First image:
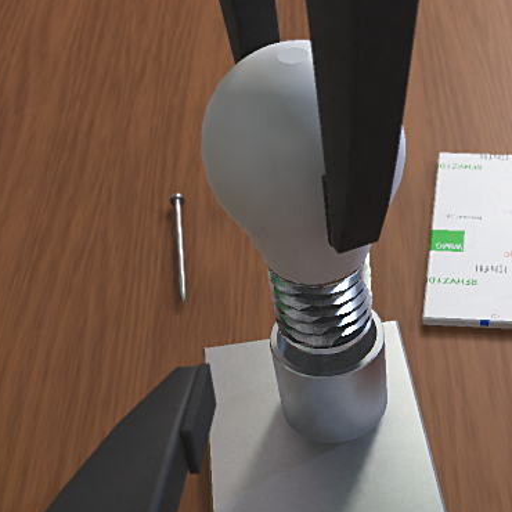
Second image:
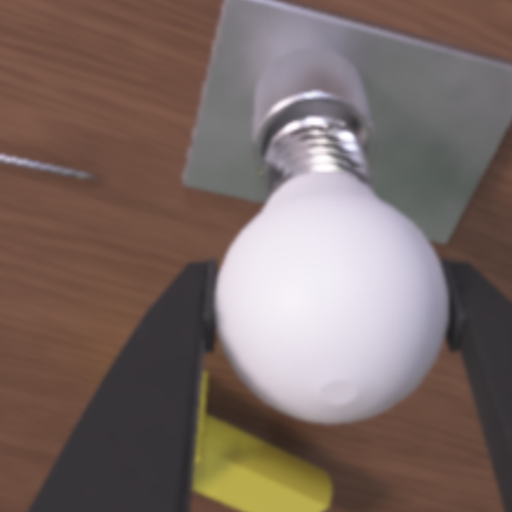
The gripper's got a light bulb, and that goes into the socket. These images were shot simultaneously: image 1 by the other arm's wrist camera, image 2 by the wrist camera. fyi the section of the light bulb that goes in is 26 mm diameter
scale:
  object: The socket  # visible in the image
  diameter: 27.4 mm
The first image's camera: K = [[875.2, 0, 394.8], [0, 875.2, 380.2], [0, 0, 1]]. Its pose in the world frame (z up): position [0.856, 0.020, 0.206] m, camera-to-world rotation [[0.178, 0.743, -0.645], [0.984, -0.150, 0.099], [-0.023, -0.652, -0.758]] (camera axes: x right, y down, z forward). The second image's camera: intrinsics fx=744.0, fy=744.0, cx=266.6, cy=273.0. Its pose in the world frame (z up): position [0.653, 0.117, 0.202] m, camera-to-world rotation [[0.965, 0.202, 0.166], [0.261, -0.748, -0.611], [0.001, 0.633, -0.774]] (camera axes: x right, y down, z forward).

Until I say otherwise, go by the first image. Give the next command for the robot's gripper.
It's lined up and straight, so guide it straight in.
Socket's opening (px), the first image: (326, 334)
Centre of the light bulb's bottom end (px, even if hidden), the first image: (325, 321)
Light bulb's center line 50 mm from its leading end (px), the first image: (306, 165)
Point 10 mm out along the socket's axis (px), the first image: (323, 307)
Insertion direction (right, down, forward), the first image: [0.02, 0.65, 0.76]
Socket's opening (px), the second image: (314, 151)
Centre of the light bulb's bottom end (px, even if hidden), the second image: (315, 160)
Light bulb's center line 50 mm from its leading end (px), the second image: (328, 291)
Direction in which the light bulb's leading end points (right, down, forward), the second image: [0.00, -0.63, 0.77]
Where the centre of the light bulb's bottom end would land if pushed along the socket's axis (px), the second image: (314, 151)
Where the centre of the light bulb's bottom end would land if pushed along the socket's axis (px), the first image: (326, 334)
